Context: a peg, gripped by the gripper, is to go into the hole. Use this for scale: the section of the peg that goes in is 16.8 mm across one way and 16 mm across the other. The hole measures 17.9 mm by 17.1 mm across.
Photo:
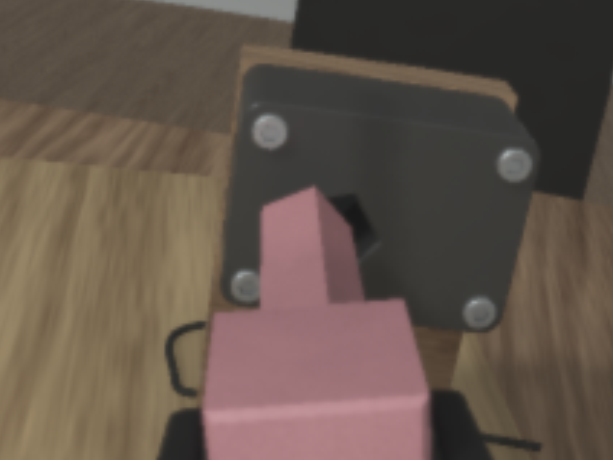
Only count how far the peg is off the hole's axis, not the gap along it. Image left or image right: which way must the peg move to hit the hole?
Image right
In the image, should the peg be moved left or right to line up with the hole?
Right
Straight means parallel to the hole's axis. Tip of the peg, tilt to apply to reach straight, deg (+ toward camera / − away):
4°
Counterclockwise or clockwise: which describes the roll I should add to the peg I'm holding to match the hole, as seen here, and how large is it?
Clockwise, 12°.
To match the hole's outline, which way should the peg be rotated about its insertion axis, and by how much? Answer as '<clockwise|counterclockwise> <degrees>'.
clockwise 12
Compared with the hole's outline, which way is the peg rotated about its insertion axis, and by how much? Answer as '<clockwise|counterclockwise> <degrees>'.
counterclockwise 12
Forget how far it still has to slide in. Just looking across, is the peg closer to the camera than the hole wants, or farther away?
closer
